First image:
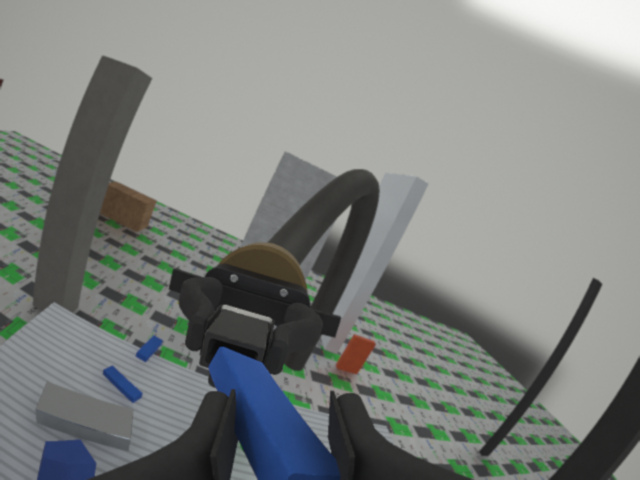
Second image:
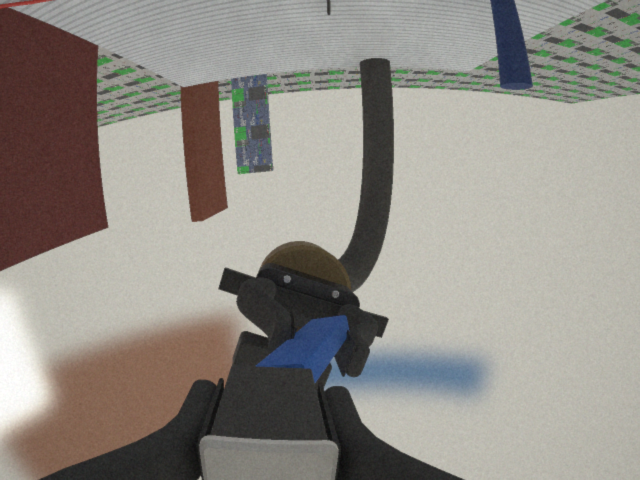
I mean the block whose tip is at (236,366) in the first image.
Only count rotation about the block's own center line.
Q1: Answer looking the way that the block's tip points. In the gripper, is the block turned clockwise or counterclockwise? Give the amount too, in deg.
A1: 33° clockwise

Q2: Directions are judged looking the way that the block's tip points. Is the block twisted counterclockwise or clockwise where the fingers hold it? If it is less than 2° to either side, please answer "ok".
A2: clockwise

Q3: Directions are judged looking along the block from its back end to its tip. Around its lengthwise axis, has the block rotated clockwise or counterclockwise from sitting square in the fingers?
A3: clockwise
